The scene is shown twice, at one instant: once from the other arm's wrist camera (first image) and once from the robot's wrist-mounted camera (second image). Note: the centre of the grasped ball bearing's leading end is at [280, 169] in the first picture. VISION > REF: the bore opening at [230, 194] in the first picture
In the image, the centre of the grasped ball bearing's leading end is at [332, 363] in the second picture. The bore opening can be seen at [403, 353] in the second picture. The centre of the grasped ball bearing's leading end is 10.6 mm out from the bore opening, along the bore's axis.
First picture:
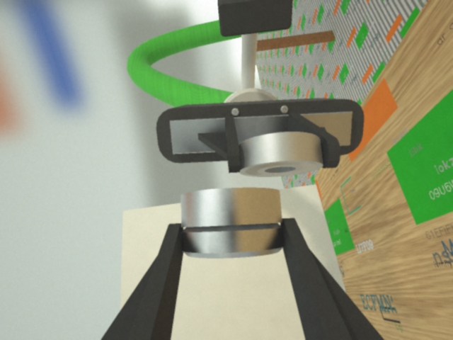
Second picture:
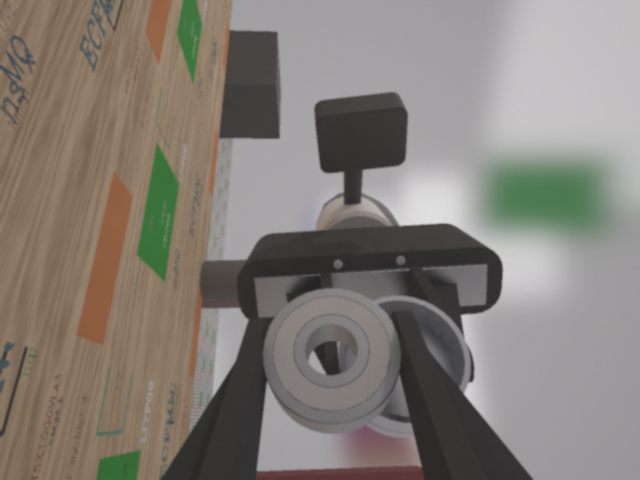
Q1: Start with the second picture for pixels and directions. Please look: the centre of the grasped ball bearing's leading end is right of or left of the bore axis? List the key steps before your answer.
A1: Leading end at [332, 363], bore at [403, 353]
Gap along the axis ≈ 10.6 mm
Pushed straight in, it lands at [333, 375]
Its miss has a component of 66.3 px left
Scale that way ≈ 3.19 px/mm
Offset = 66.3 / 3.19 = 20.8 mm
Answer: Left
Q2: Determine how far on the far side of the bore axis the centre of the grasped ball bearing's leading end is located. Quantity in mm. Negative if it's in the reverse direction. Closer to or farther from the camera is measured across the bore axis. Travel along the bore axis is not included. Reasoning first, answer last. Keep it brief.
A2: The second picture: leading end at [332, 363], bore at [403, 353]
The first picture: leading end at [280, 169], bore at [230, 194]
Let g be the gap along the axis, d the offset away from the second picture's camera, and s the offset to the right in the second picture
s ≈ -20.8 mm
In the second picture it looks -10.7 mm out along the axis: 0.38 g + 0.91 d + 0.19 s = -10.7
In the first picture it looks 9.9 mm out along the axis: 0.99 g + 0.1 d - 0.03 s = 9.9
Solving: g = 10.6 mm, d = -11.8 mm
Answer: -11.8
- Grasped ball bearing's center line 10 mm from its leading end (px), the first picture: [278, 148]
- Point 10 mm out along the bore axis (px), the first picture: [229, 171]
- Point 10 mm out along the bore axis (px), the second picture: [407, 341]
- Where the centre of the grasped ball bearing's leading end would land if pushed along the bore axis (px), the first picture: [282, 193]
